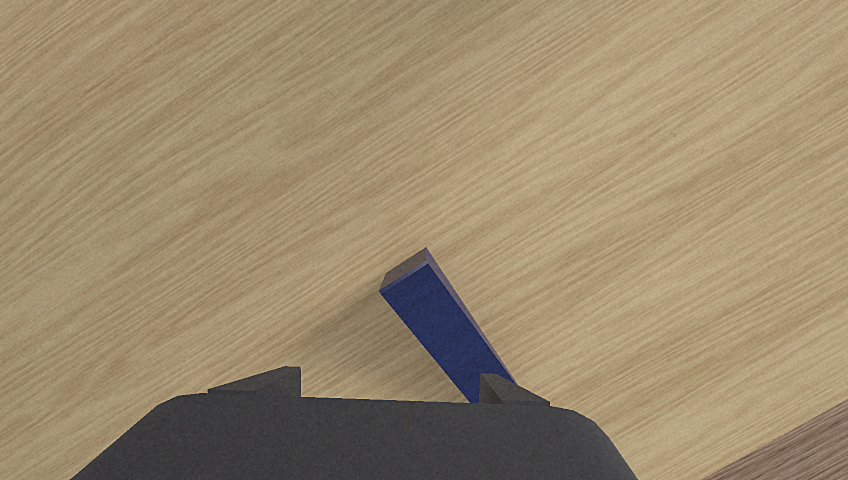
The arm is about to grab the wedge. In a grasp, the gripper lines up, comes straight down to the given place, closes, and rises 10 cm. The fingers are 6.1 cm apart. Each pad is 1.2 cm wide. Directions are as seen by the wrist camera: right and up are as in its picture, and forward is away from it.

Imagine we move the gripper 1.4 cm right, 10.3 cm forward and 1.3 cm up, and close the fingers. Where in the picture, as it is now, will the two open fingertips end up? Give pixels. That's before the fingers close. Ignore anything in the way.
[374, 304] and [483, 308]

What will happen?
It's held firmly, and lifts cleanly.

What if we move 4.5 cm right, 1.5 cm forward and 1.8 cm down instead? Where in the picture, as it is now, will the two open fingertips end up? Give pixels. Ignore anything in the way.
[431, 420] and [595, 426]

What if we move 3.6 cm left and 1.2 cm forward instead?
[209, 373] and [376, 379]
